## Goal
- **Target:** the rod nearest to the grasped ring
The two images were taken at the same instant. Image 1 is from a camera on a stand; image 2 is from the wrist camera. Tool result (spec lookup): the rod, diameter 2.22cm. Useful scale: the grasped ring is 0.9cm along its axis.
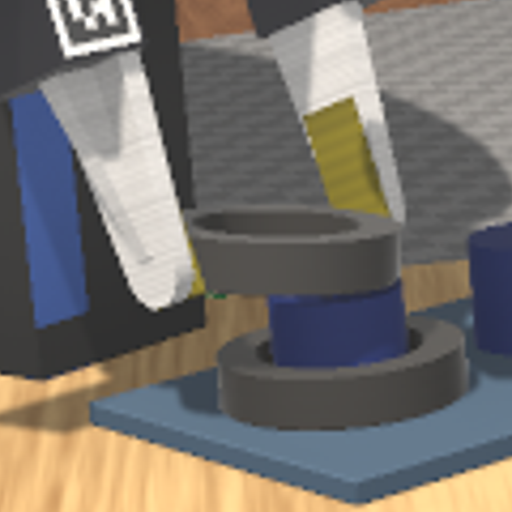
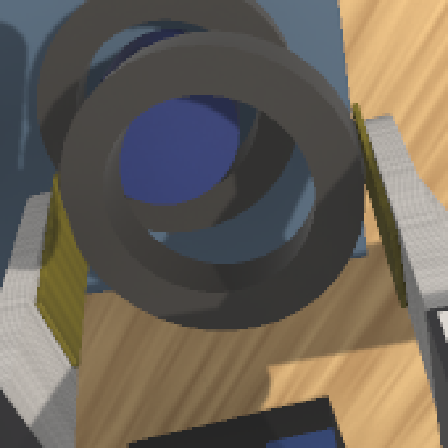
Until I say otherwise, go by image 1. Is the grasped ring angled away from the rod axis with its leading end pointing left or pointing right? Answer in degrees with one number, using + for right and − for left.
-6
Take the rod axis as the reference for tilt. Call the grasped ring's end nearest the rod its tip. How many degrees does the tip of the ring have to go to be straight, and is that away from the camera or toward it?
4°, away from the camera
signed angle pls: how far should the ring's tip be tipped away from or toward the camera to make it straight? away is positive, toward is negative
+4°
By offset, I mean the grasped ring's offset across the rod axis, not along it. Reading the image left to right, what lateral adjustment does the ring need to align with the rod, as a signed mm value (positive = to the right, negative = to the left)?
+9.5 mm
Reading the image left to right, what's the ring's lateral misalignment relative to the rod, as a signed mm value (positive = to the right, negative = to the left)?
-9.5 mm
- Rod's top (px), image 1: [334, 287]
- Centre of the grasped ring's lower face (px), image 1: [274, 275]
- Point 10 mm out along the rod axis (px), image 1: [329, 227]
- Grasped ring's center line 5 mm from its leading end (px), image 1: [275, 245]
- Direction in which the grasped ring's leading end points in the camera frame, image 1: [0.00, 0.98, 0.21]
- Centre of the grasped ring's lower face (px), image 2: [216, 174]
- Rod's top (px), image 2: [160, 132]
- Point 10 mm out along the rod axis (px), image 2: [153, 157]
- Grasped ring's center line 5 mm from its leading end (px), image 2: [210, 188]
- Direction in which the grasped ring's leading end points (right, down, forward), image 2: [0.22, -0.40, 0.89]
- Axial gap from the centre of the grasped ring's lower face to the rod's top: 0.0026 m
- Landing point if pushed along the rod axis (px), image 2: [216, 168]
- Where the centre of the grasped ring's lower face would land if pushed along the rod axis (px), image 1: [276, 290]
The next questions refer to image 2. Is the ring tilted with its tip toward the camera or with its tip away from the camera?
It's tilted 2° with its tip toward the camera.
